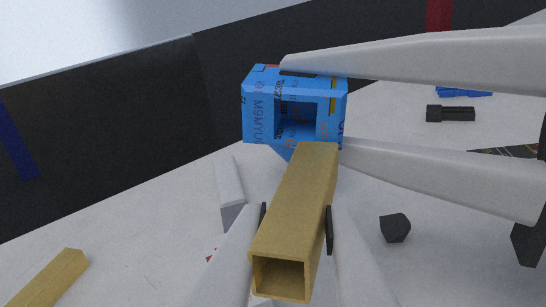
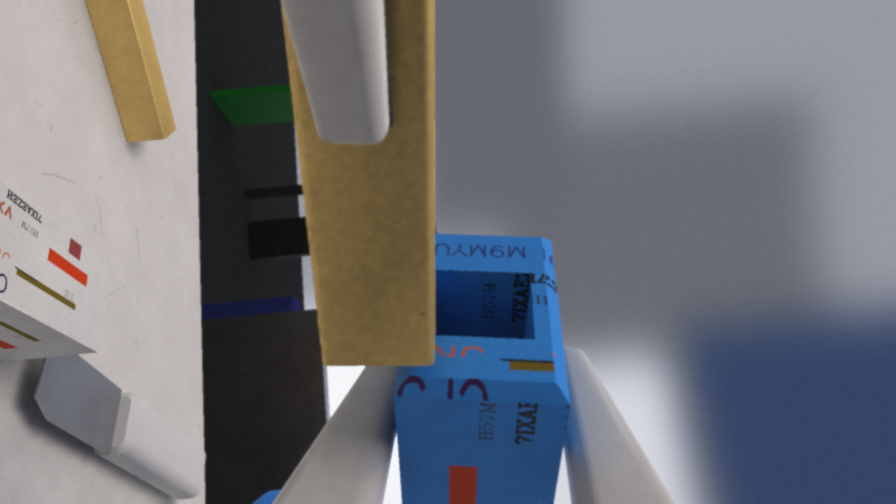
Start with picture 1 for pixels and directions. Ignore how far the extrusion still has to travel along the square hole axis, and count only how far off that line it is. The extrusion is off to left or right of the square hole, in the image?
Right
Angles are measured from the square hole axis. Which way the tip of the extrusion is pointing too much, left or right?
It points too much to the right.
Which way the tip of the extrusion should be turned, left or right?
It should be turned to the left.
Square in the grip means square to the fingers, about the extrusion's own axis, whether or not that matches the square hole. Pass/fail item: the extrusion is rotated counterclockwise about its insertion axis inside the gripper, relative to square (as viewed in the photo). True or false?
True
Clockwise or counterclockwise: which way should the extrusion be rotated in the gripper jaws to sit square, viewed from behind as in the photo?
Clockwise
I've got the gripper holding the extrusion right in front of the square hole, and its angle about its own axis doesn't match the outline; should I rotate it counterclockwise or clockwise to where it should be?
Rotate it 4.4° clockwise.
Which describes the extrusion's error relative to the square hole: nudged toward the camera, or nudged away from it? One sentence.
It's nudged away from the camera.
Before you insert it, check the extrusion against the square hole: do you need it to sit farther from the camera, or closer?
Closer
